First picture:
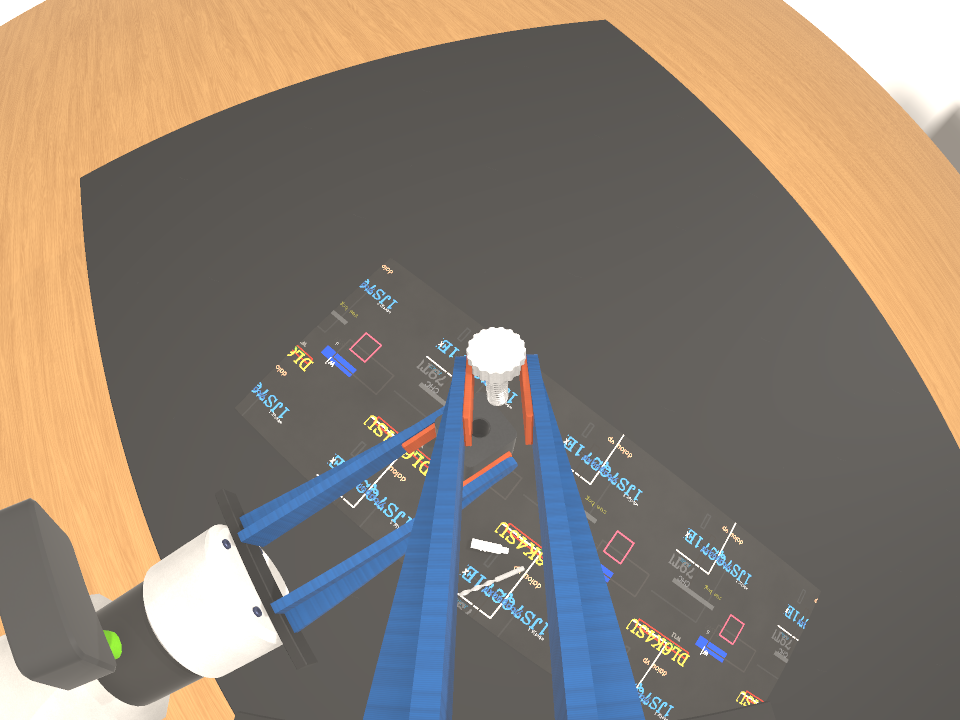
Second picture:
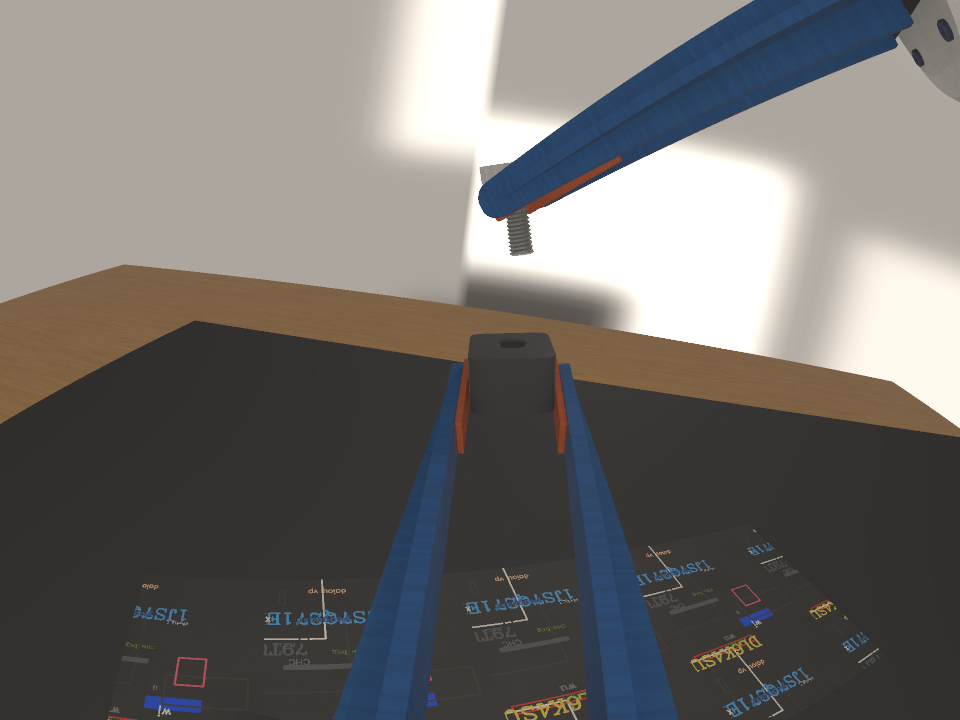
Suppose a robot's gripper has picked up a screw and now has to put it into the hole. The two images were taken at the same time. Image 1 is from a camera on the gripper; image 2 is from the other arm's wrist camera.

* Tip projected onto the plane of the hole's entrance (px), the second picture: (522, 338)
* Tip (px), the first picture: (497, 397)

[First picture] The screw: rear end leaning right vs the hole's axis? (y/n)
No
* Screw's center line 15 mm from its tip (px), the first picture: (496, 374)
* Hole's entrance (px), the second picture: (512, 343)
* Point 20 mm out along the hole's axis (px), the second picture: (511, 282)
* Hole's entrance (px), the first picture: (479, 427)
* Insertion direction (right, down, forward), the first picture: [-0.03, 0.52, 0.85]
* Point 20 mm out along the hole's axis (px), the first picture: (480, 406)
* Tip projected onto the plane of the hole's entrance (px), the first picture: (493, 428)

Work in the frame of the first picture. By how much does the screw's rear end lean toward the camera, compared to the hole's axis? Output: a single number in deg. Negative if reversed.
-5

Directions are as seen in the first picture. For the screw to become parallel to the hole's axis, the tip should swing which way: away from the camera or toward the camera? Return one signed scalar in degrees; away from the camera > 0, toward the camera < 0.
5
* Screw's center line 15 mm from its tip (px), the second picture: (515, 206)
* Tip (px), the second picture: (521, 253)
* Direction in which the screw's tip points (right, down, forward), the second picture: [0.14, 0.93, 0.34]

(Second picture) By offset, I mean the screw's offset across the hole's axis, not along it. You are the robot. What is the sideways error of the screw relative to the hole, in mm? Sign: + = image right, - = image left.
+3.3 mm

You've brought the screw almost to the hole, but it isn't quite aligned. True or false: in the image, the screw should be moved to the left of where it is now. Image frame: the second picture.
True

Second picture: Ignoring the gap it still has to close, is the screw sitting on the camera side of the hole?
No

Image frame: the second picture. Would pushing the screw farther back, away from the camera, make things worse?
Yes
